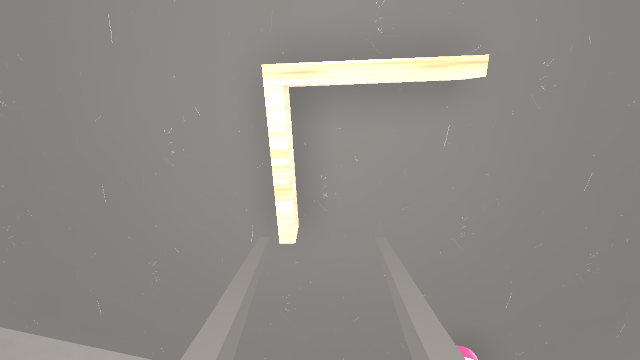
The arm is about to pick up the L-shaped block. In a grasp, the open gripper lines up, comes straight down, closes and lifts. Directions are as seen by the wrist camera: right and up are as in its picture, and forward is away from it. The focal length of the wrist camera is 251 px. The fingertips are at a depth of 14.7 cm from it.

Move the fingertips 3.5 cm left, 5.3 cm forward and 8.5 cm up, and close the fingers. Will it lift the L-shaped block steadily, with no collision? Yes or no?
Yes

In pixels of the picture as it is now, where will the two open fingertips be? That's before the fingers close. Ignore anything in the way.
[239, 117] and [316, 116]
